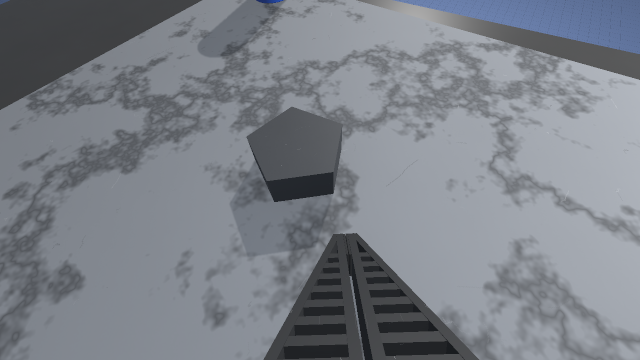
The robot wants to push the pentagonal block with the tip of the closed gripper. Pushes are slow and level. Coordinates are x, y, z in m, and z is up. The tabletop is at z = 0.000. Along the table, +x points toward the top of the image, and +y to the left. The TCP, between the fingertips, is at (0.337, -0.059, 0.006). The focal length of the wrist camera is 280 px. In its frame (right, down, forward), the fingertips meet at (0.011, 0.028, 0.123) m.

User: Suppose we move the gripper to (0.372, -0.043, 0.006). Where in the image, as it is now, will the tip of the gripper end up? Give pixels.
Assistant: (310, 178)

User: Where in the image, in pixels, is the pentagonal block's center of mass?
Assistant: (298, 154)

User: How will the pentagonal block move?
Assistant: It slides along with almost no turn.

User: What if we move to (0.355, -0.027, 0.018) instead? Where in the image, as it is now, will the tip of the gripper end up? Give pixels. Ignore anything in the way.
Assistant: (273, 194)

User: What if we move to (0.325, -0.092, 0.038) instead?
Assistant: (455, 241)

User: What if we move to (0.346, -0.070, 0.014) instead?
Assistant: (369, 216)

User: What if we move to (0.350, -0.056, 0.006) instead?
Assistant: (337, 215)

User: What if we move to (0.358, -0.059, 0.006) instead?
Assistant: (343, 201)
